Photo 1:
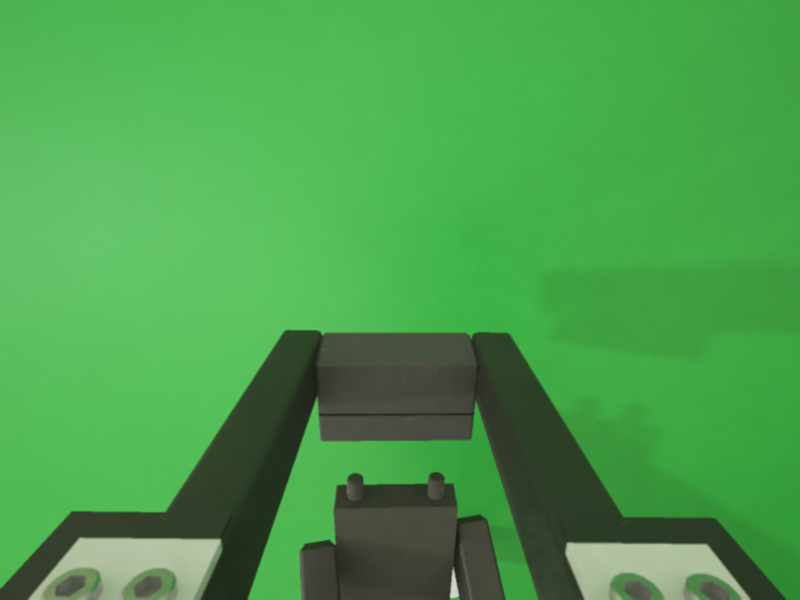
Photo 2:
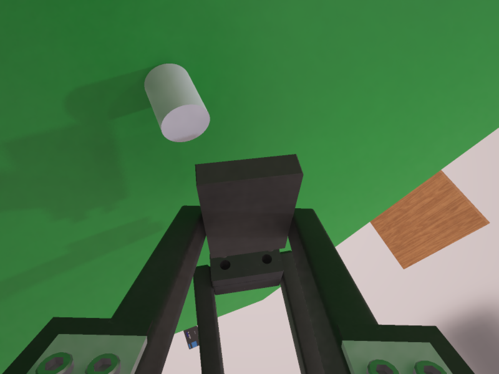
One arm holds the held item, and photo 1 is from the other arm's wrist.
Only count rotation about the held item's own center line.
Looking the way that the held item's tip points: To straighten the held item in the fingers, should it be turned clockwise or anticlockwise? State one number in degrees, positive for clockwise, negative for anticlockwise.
10
